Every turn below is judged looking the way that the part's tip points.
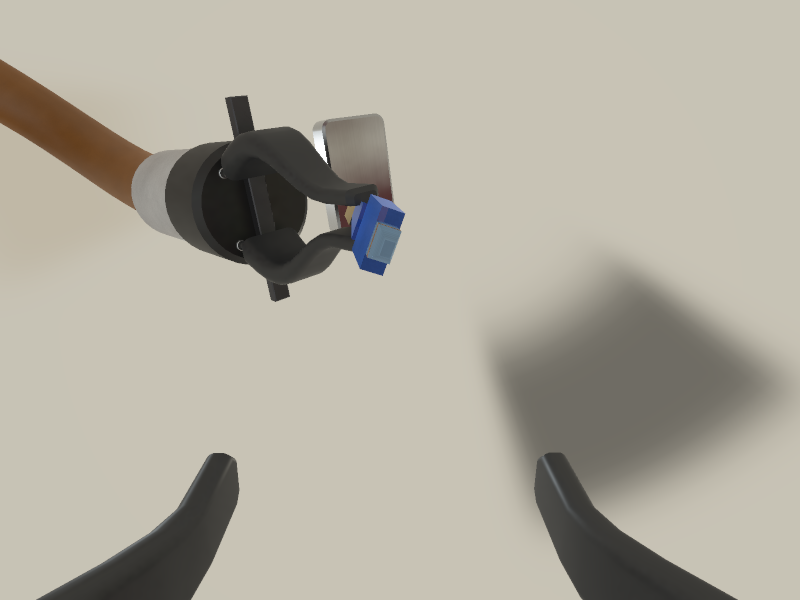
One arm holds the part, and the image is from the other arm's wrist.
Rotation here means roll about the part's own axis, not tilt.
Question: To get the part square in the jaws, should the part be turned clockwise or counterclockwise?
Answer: Clockwise
